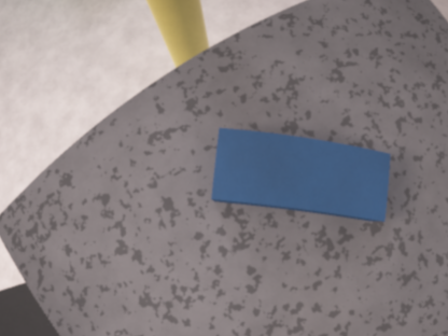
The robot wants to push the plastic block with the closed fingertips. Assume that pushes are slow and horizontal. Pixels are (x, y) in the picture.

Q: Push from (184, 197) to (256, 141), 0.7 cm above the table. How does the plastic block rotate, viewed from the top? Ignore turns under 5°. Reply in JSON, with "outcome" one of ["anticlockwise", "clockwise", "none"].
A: {"outcome": "clockwise"}
